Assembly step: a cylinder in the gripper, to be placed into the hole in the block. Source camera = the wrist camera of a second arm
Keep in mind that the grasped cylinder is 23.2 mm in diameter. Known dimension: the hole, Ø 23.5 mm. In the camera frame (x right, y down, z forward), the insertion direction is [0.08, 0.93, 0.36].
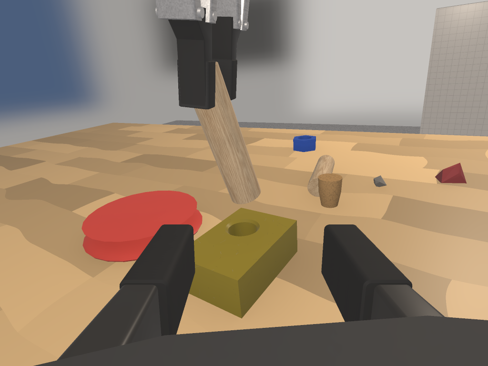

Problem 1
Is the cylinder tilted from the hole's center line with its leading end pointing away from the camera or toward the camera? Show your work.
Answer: If it were straight, the cylinder would be seen about 67° from end-on
It's seen about 57° from end-on
Its top leans 67 - 57 = 10° toward the camera, so its leading end points away from the camera
Answer: away
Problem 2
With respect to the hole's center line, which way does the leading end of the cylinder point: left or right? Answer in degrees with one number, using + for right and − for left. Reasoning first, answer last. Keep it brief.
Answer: Leading end at [246, 194]
50 mm back along its center line: [224, 135]
If it were straight, that would be at [240, 128]
The difference has a component of 16.8 px left
At about 1.47 px/mm, that's 16.8 / 1.47 = 11.4 mm
Its top leans asin(11.4 / 50) = 13° that way, so its leading end points right
Answer: 13
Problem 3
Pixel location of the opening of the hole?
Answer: [242, 227]
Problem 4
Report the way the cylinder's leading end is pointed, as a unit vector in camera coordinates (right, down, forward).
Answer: [0.30, 0.81, 0.51]
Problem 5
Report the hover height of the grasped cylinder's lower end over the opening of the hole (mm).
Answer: 28.8 mm
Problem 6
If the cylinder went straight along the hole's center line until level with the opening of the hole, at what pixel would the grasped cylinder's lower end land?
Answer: [248, 227]
